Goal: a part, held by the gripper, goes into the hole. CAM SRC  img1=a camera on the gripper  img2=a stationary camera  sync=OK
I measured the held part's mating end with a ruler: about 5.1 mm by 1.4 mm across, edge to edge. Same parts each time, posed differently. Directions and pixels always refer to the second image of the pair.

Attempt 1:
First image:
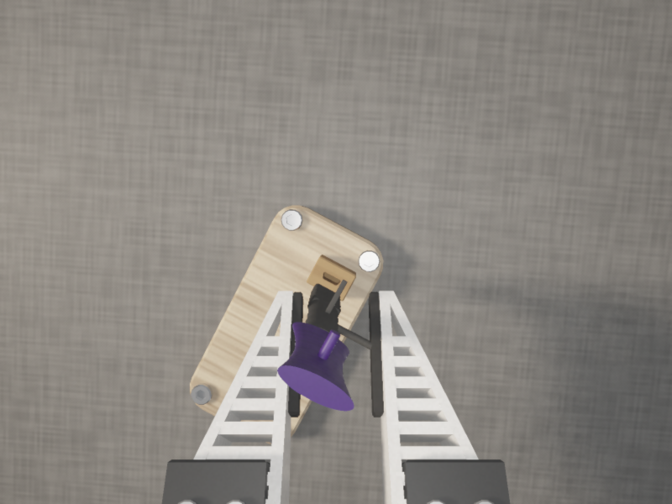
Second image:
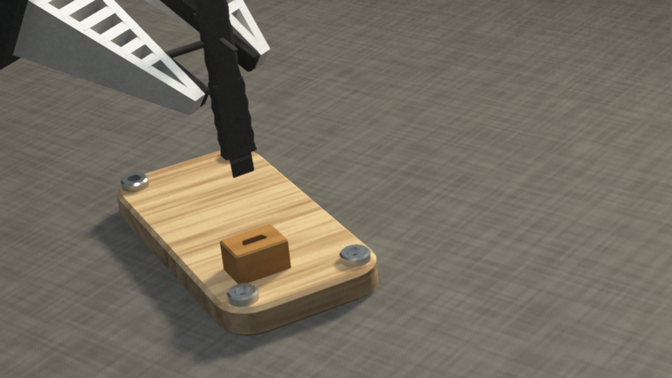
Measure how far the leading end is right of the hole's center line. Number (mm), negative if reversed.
0
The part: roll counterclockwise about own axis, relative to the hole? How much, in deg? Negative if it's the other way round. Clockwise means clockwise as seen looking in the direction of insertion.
-1

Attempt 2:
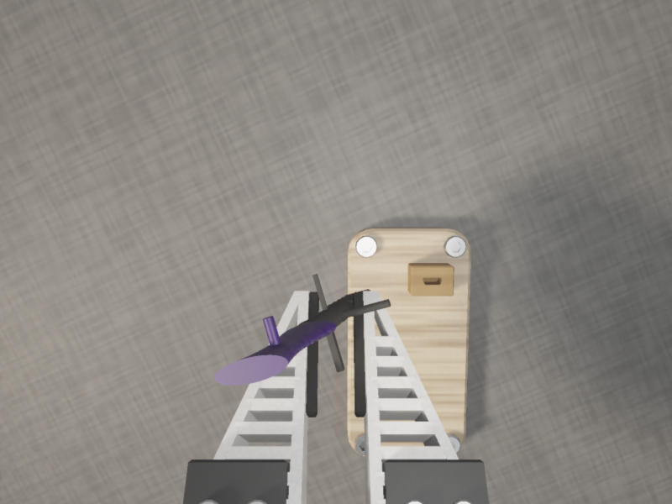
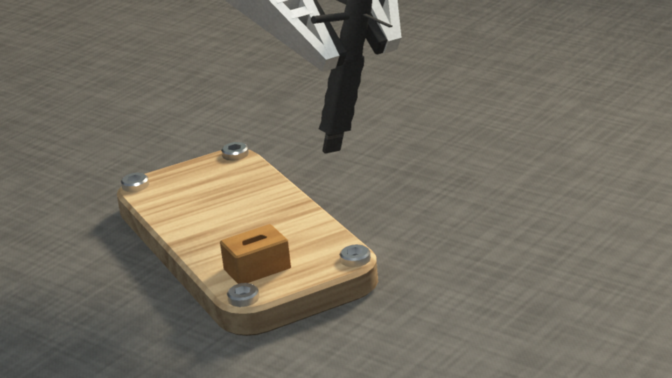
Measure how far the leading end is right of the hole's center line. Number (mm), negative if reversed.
19
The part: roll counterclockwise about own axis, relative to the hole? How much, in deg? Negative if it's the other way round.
18
